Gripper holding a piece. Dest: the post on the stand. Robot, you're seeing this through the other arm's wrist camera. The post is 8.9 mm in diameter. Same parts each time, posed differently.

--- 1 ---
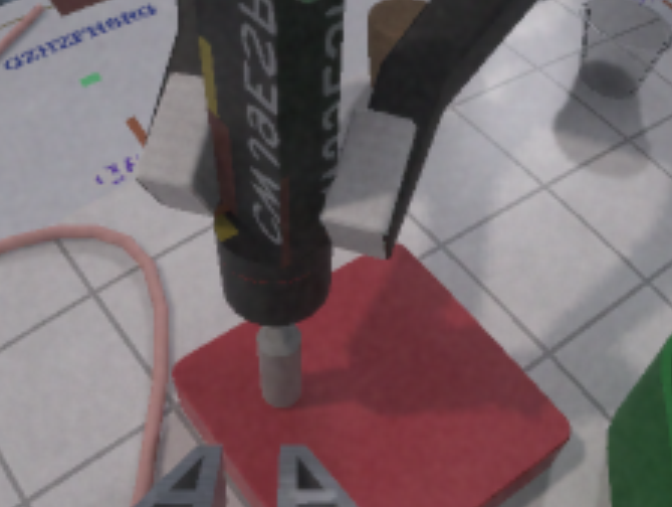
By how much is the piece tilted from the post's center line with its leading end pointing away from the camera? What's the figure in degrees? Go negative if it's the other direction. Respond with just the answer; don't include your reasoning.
0

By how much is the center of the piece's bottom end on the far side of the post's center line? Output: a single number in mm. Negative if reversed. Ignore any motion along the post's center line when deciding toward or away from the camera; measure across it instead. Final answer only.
0.0

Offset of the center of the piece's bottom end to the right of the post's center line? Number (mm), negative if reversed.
0.0

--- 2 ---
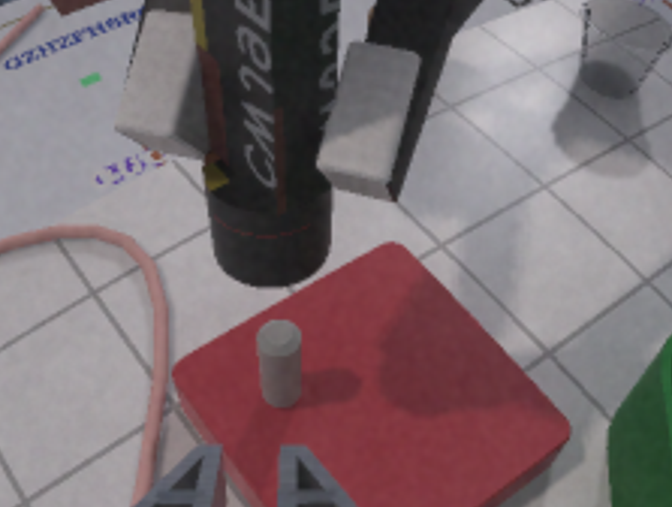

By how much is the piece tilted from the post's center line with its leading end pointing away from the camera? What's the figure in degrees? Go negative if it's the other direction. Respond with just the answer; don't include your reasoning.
-1

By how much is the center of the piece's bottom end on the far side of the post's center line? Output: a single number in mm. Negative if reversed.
-1.2

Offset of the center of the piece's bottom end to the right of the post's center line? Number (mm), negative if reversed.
-0.5

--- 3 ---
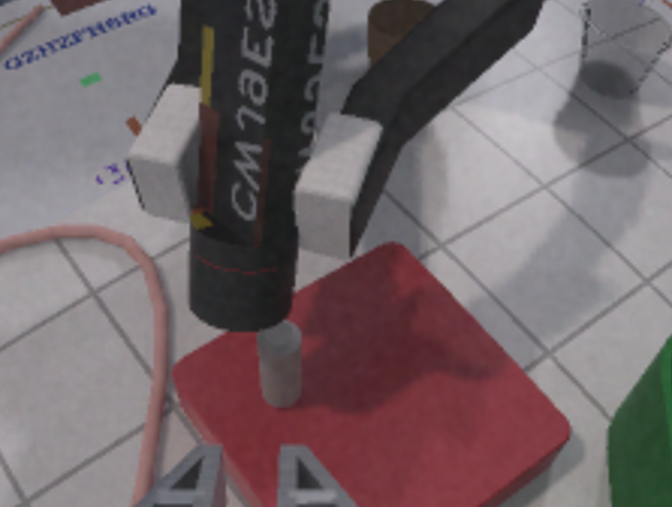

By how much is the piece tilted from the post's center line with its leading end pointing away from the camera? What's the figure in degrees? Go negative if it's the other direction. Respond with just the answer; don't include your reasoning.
-20

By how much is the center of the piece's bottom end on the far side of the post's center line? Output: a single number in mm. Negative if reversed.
+0.8

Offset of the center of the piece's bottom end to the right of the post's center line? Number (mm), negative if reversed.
-7.0

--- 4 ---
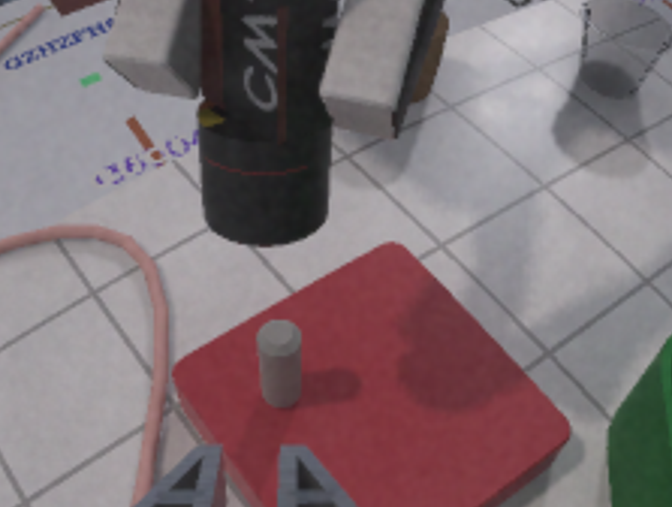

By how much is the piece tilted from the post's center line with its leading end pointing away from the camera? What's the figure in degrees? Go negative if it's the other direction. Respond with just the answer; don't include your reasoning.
-14

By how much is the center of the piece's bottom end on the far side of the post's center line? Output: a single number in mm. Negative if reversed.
-1.8

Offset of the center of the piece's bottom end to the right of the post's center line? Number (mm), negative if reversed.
-1.2

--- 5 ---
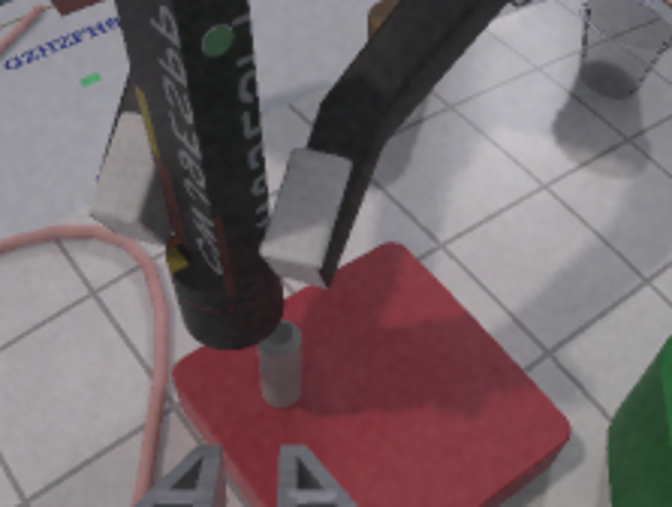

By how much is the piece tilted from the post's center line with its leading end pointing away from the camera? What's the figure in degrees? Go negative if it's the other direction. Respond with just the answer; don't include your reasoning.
-1

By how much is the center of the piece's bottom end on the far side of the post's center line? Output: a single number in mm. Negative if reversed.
+1.4

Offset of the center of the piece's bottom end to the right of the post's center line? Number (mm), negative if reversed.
-8.4

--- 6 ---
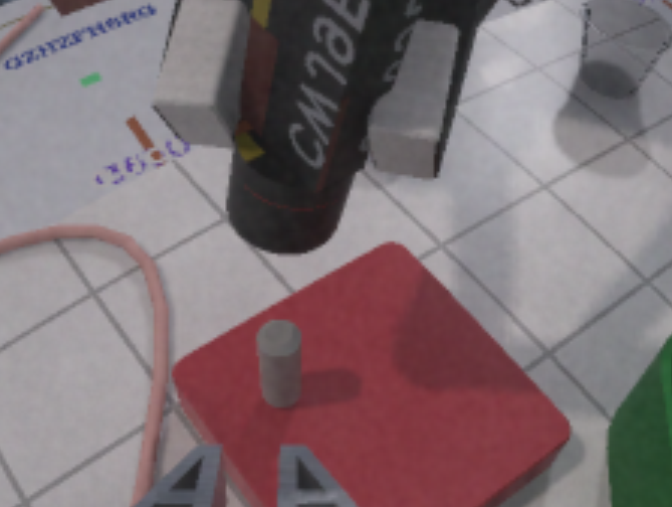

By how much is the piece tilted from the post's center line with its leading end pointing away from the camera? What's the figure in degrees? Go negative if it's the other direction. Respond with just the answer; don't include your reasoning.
+5

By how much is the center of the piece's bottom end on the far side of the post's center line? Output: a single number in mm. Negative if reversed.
+5.5

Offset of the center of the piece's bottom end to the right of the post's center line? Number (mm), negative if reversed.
+1.7

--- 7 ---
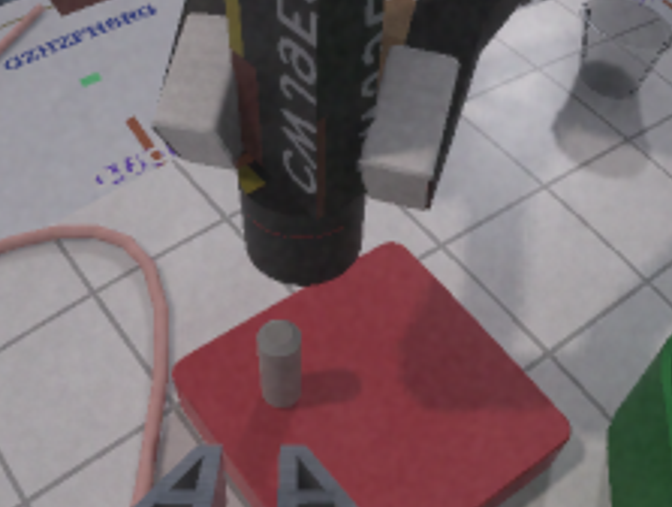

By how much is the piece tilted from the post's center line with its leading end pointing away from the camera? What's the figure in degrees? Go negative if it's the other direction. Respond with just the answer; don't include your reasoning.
+2

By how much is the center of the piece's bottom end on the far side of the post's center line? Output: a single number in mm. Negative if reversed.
-0.2

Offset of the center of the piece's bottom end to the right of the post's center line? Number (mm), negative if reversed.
+4.9

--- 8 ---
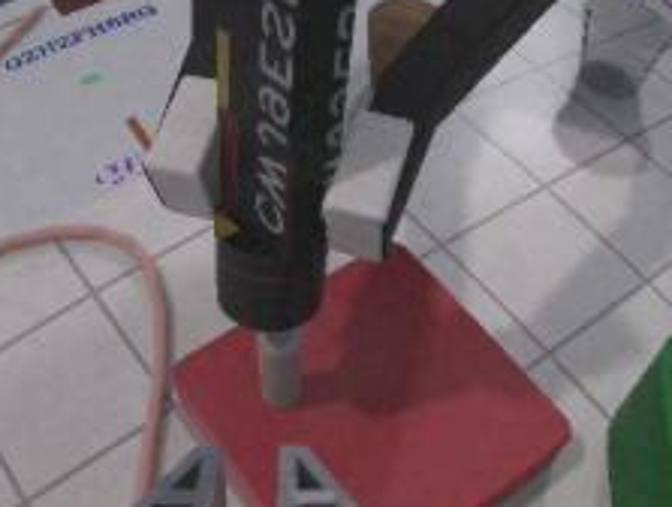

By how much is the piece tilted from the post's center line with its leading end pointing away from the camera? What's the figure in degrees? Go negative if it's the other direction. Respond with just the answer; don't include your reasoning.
-9

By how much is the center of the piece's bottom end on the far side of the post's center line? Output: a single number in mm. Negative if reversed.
-0.1

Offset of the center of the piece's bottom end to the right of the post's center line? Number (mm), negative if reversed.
-1.3
